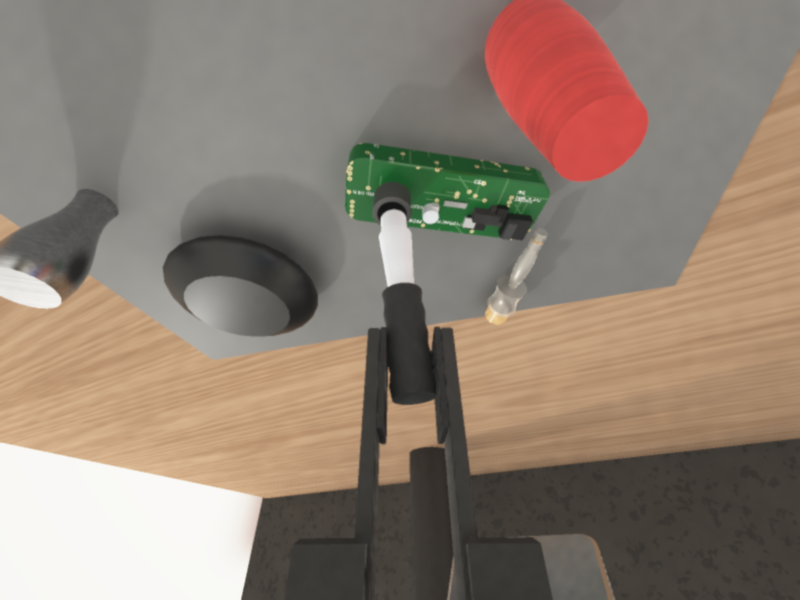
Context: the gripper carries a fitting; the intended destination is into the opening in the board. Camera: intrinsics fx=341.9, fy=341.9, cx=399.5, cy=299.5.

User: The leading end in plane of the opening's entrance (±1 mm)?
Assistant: yes
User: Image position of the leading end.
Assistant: (393, 218)
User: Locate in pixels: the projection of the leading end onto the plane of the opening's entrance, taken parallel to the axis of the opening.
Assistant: (393, 217)
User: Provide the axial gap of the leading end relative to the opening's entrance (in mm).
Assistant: 0.8 mm
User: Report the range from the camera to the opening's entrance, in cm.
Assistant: 13.2 cm
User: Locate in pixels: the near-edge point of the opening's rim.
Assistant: (392, 202)
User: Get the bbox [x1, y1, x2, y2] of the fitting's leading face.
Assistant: [381, 209, 405, 227]
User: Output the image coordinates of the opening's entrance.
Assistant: (392, 214)
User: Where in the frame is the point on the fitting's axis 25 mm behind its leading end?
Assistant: (399, 271)
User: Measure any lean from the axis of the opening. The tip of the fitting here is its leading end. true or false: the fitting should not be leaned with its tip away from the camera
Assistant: false
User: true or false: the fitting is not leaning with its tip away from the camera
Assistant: true
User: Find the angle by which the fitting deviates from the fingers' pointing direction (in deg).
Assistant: 8°
